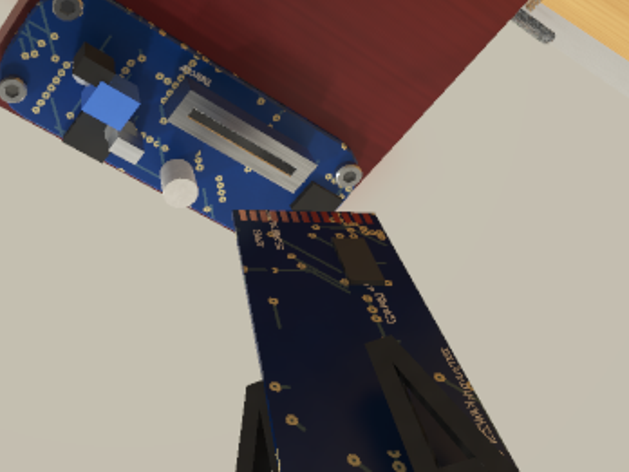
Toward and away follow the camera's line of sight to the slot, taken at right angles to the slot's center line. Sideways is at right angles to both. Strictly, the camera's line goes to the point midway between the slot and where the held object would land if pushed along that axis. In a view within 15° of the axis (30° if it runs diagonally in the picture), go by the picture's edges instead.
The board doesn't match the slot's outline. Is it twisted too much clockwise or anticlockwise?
anticlockwise
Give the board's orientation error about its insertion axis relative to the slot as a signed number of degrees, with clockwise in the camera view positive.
-34°
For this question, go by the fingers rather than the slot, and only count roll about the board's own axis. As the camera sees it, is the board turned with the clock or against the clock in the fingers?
with
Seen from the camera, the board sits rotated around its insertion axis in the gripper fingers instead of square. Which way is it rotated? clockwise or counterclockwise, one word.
clockwise
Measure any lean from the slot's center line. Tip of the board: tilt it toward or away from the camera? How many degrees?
Toward, 6°
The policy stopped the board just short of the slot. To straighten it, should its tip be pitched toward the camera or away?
Its tip should be pitched toward the camera.
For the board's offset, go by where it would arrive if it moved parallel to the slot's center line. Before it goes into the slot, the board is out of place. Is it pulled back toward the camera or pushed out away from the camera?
Pushed out
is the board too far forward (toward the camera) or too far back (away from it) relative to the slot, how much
too far back, 11 mm
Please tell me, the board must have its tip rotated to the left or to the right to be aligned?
To the left.
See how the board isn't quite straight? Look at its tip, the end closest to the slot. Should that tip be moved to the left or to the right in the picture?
Left
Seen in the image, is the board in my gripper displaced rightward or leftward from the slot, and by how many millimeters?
Rightward, 5 mm
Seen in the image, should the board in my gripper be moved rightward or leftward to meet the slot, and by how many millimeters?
Leftward, 5 mm
